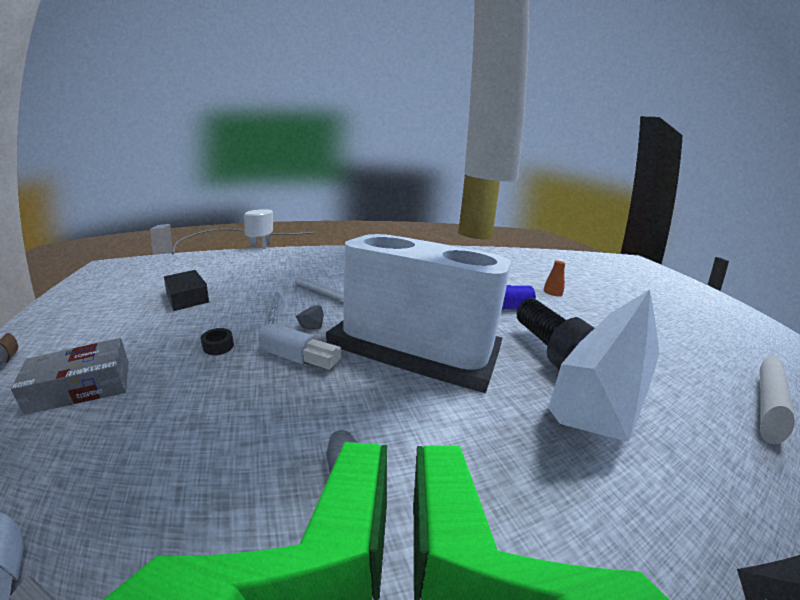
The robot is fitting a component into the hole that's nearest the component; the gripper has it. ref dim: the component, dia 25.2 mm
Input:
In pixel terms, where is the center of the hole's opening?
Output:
(470, 257)

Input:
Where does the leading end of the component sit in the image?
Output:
(490, 177)

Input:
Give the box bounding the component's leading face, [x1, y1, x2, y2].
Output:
[466, 174, 514, 182]

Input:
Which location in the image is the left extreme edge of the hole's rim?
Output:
(442, 253)

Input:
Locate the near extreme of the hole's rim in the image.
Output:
(468, 264)

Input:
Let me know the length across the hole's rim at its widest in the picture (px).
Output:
56 px

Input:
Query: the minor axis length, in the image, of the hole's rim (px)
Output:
13 px

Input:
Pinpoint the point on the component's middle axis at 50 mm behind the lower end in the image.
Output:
(499, 75)

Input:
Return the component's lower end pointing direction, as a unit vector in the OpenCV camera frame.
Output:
[-0.05, 0.89, 0.45]

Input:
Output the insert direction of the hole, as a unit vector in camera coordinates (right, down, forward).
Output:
[-0.08, 0.92, 0.38]

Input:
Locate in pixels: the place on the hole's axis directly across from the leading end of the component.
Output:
(480, 176)

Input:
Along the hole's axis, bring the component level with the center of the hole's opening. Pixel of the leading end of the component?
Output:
(479, 259)

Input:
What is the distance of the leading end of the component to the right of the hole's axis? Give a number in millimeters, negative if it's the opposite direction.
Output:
4.9

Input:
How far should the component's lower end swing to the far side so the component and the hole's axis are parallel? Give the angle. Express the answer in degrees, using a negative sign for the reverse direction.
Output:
-5

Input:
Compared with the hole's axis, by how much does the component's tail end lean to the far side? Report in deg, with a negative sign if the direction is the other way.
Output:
-5

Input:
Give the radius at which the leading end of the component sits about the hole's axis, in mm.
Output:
4.9 mm
